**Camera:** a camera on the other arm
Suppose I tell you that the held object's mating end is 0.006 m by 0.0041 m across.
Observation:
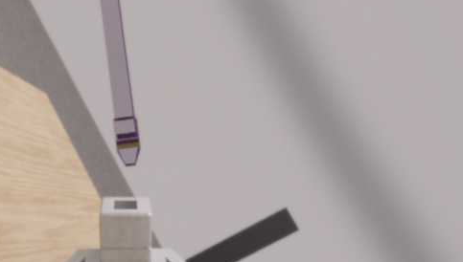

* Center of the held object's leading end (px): (130, 164)
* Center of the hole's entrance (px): (125, 204)
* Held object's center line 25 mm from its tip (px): (111, 18)
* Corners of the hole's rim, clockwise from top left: (114, 200), (136, 200), (137, 209), (113, 209)
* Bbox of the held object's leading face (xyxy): [125, 162, 135, 166]
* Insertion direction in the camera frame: [0.00, 0.97, 0.25]
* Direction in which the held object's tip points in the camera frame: [0.13, 0.97, 0.23]
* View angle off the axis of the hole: 73.9 degrees
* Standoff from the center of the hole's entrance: 7.8 mm
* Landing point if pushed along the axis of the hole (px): (130, 207)
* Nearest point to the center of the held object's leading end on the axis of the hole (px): (125, 163)

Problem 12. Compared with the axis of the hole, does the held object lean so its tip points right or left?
Right

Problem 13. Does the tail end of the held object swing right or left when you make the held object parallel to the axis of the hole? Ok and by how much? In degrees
Right, 7.3 degrees

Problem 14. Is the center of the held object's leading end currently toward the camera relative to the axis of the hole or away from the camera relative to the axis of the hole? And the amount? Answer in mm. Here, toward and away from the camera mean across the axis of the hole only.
Toward, 1.5 mm
